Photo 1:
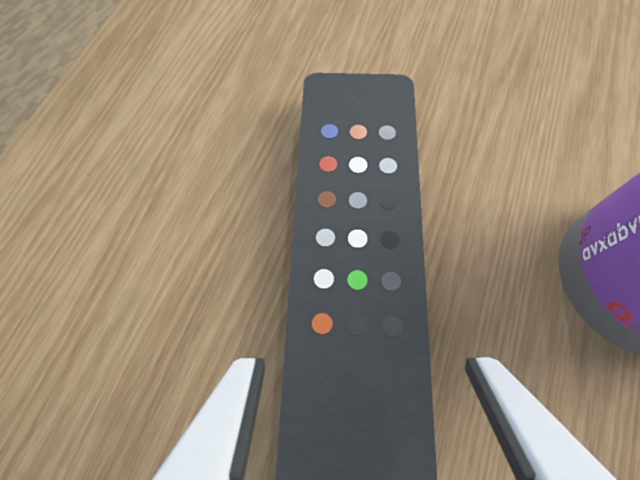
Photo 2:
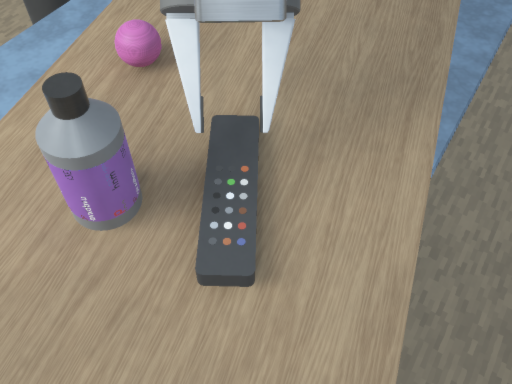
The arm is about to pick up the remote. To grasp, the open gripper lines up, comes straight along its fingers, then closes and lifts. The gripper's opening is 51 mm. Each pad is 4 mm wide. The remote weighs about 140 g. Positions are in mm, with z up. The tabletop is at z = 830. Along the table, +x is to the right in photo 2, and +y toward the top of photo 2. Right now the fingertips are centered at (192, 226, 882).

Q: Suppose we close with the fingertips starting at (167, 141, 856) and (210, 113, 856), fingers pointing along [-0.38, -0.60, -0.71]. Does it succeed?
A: No.
